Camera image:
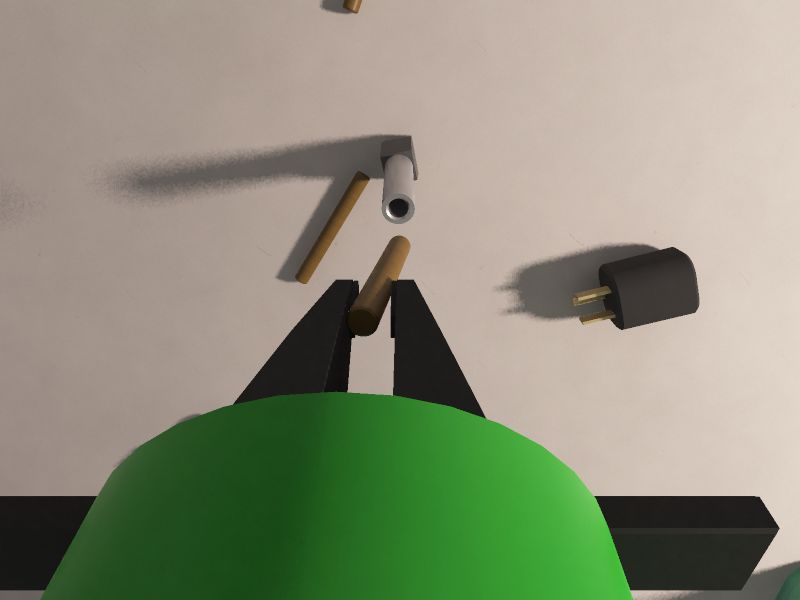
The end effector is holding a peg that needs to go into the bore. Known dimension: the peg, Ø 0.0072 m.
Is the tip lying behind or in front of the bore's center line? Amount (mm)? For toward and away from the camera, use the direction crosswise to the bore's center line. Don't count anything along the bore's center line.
0 mm
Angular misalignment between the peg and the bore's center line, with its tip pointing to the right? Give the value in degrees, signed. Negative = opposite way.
7
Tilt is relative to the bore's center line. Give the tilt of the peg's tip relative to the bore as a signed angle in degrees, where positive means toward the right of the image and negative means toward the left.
+7°
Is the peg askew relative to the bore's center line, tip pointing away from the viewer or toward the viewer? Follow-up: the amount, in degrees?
13° away
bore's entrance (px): (398, 209)
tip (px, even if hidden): (399, 245)
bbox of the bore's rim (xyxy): [388, 199, 408, 218]
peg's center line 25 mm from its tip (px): (388, 268)
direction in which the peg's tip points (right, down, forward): [0.12, -0.34, 0.93]
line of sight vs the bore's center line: 24°
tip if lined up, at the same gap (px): (397, 245)
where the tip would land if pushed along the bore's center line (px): (400, 208)
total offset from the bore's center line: 1 mm
